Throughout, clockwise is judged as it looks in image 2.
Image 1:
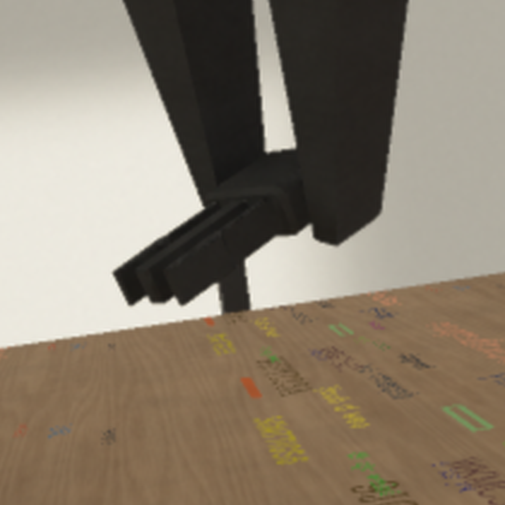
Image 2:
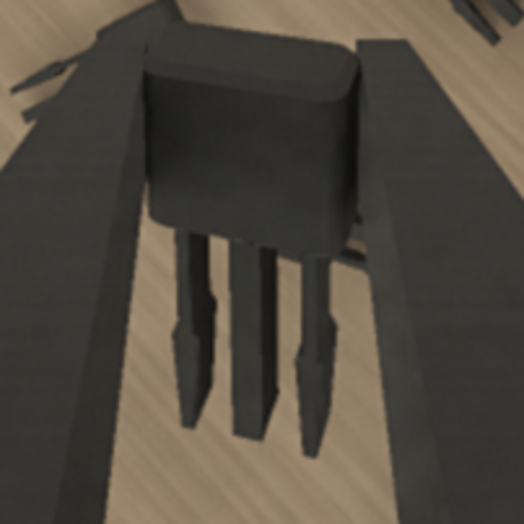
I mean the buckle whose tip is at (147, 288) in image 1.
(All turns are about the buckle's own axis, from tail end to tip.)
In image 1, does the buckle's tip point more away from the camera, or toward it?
Toward
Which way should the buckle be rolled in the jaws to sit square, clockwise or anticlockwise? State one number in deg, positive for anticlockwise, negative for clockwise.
16.6
